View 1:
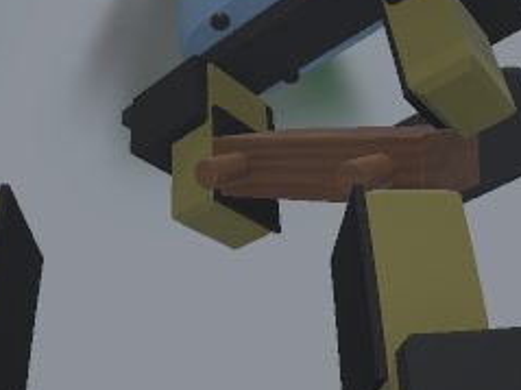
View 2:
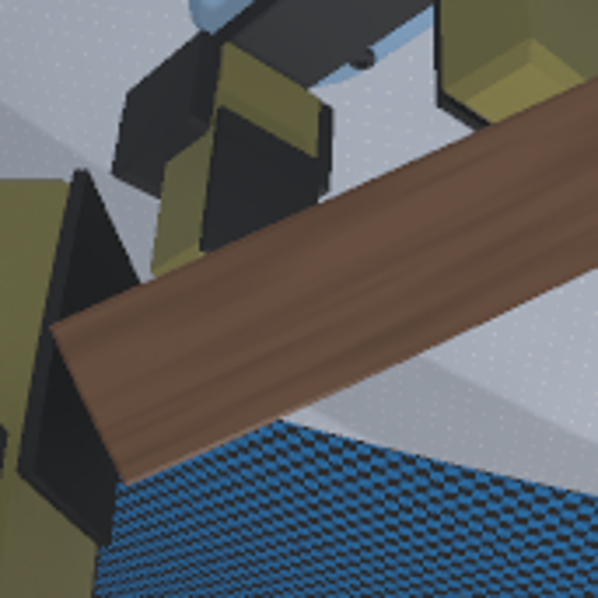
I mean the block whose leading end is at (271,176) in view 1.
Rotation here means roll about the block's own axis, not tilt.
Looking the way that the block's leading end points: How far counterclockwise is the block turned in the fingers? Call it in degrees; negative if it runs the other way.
25

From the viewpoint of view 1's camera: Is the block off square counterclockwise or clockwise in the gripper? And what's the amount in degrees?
clockwise, 25°
